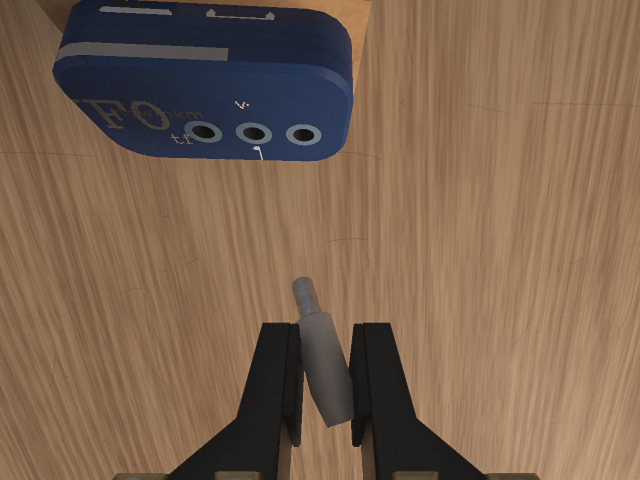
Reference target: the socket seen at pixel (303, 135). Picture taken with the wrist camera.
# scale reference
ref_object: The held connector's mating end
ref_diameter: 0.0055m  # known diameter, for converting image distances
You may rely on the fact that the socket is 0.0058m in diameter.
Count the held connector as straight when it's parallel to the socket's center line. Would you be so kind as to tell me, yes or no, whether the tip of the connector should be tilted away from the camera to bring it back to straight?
No
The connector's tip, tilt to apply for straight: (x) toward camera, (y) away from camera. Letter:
x
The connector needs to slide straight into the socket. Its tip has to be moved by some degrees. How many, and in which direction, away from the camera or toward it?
16 degrees, toward the camera.
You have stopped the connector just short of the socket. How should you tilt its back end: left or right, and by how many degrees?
Left, 16°
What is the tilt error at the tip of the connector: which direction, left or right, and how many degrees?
Left, 16°
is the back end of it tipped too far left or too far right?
right
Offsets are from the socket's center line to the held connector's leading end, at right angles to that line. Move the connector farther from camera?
No
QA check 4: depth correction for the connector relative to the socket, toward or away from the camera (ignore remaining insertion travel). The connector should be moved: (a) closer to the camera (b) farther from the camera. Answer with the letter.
a
